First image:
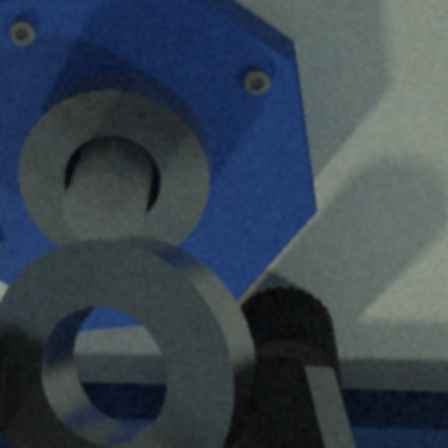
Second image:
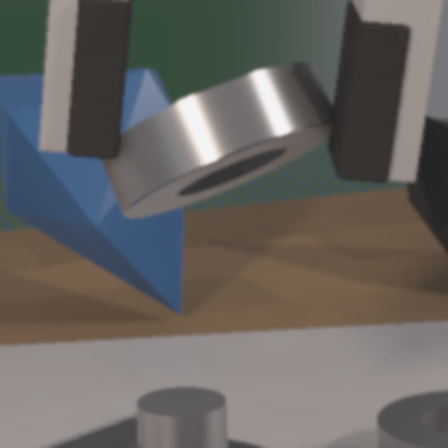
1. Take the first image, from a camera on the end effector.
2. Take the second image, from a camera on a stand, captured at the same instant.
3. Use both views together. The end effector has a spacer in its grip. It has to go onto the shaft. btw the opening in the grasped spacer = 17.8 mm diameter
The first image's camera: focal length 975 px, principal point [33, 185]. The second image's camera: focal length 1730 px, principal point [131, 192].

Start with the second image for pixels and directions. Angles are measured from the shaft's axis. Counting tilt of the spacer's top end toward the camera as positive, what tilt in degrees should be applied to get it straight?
20°
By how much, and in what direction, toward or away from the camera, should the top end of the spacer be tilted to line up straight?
20° toward the camera
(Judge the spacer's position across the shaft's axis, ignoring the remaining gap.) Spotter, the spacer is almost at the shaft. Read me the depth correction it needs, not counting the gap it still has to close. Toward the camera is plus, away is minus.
-4 mm
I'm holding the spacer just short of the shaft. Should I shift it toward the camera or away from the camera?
I should shift it away from the camera.
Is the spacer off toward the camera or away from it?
toward
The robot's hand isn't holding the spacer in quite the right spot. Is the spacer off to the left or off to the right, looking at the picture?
It's off to the right.
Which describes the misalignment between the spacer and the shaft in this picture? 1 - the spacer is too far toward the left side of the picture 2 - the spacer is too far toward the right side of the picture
2
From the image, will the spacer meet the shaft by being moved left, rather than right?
Yes
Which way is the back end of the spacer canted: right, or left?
It's canted left.
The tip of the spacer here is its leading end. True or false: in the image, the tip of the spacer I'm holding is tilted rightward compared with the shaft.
True
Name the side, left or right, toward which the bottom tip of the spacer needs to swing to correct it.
left
